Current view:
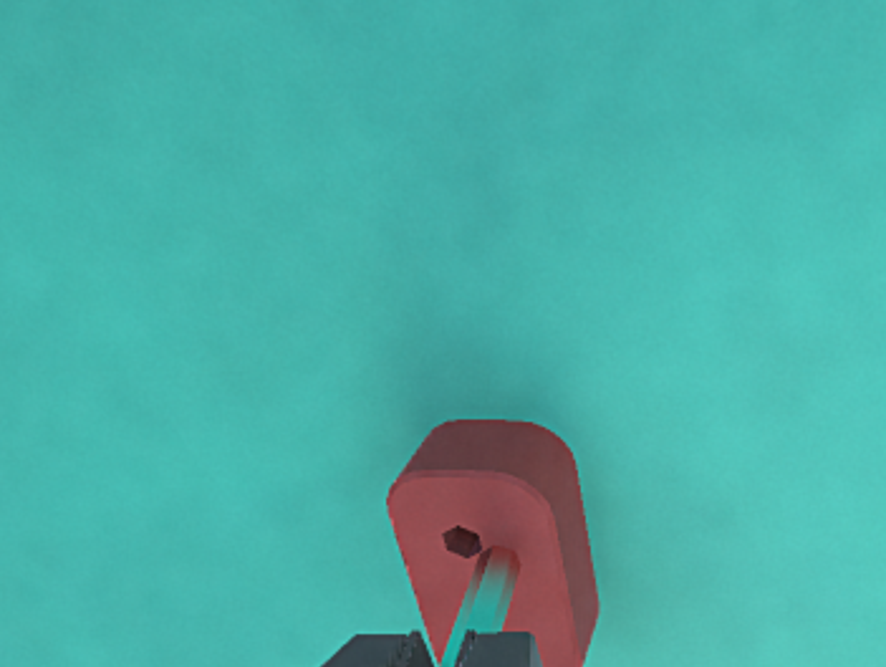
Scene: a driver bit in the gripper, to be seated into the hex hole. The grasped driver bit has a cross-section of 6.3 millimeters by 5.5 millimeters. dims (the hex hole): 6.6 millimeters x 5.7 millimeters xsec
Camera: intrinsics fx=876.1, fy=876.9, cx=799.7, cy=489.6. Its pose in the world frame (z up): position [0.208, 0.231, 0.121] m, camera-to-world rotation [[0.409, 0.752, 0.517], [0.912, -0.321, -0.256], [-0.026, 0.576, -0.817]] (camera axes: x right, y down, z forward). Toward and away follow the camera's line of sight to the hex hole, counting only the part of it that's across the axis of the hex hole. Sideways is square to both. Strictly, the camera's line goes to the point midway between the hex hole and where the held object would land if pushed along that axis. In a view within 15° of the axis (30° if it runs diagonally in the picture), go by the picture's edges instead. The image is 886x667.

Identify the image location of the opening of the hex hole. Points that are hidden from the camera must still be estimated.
(462, 542)
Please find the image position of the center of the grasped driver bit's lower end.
(501, 557)
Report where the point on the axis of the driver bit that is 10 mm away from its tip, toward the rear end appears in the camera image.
(485, 605)
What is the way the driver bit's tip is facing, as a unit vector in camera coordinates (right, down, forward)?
[-0.03, -0.64, 0.76]
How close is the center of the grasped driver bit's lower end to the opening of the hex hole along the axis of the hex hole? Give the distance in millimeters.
1.6 mm
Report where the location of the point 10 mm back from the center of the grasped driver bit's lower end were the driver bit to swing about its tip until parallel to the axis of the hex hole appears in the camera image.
(480, 601)
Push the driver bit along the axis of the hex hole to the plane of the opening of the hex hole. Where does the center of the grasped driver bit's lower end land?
(504, 551)
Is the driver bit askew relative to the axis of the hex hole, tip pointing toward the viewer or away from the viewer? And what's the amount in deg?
3° toward
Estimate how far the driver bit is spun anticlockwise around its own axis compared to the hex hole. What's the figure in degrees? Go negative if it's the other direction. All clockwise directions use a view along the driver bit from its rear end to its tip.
7
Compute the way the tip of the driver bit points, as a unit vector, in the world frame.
[-0.10, -0.01, -0.99]
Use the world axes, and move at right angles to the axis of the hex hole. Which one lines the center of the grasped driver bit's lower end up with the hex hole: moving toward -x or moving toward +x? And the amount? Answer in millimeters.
4.1 mm -x
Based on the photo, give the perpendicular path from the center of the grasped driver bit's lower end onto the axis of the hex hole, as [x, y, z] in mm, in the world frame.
[-4.1, -5.0, 0.0]
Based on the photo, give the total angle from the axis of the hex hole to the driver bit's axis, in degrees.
6
